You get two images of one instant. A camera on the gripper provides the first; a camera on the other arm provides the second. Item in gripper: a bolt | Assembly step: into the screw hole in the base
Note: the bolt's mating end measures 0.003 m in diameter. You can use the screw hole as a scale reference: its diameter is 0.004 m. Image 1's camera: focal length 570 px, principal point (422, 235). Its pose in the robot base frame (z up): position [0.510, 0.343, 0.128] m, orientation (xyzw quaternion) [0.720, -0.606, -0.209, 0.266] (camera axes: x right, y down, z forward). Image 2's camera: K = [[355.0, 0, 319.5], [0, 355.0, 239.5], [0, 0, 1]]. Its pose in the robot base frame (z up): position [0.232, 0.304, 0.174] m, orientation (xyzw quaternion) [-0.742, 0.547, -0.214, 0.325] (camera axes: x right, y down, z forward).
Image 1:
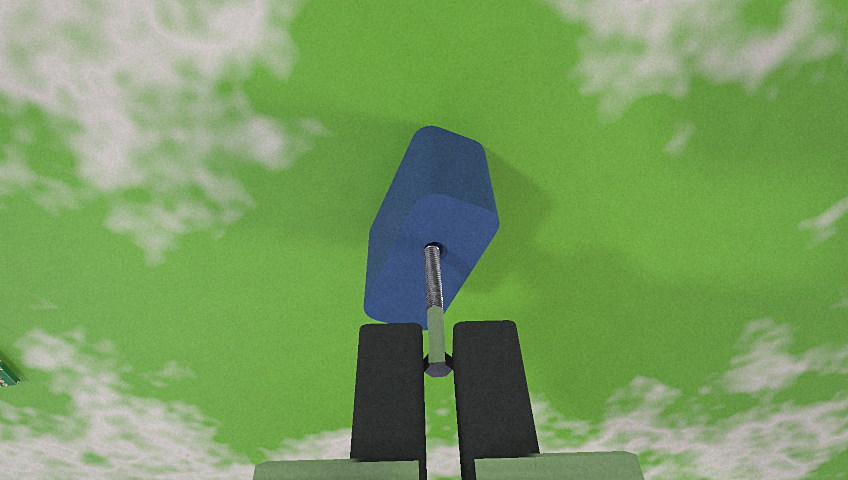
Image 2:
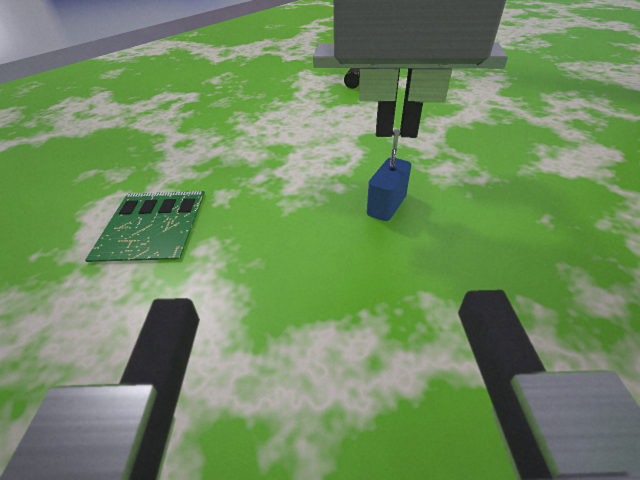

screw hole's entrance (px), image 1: (434, 251)
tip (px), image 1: (431, 250)
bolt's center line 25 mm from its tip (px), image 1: (437, 362)
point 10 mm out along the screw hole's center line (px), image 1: (436, 287)
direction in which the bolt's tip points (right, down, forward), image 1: [-0.03, -0.73, 0.68]
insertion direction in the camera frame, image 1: [-0.02, -0.64, 0.77]
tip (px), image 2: (392, 165)
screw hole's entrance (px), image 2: (392, 168)
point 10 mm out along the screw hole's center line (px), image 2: (394, 155)
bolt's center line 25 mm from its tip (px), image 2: (396, 133)
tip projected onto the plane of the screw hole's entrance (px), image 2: (391, 167)
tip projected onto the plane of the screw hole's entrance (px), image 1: (431, 245)
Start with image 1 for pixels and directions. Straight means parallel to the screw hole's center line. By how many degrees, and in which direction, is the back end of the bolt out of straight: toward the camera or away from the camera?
7.5°, away from the camera
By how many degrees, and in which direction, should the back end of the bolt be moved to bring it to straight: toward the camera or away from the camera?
7.5°, toward the camera
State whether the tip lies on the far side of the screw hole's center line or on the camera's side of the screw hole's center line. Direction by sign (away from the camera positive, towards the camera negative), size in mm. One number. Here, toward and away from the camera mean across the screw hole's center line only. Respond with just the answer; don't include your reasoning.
-1.7
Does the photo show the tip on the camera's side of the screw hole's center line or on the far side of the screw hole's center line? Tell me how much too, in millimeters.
camera's side, 1.7 mm
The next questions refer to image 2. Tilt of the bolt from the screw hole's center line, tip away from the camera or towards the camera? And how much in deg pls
away, 7.5 degrees
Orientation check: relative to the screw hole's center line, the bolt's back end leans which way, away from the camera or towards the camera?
towards
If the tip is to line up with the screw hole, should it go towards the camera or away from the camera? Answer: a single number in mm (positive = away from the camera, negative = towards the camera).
-1.6
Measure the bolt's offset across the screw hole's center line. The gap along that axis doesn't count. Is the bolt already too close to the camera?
No
